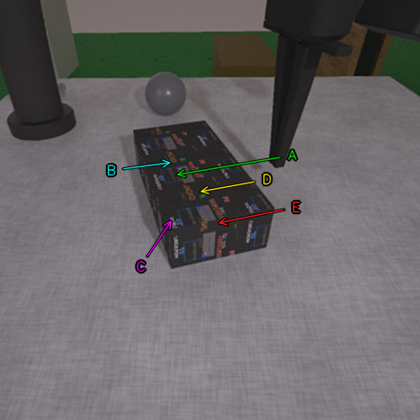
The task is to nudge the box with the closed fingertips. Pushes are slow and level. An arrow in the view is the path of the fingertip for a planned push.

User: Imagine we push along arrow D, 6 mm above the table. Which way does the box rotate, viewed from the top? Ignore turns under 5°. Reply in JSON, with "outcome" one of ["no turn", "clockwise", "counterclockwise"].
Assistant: {"outcome": "no turn"}
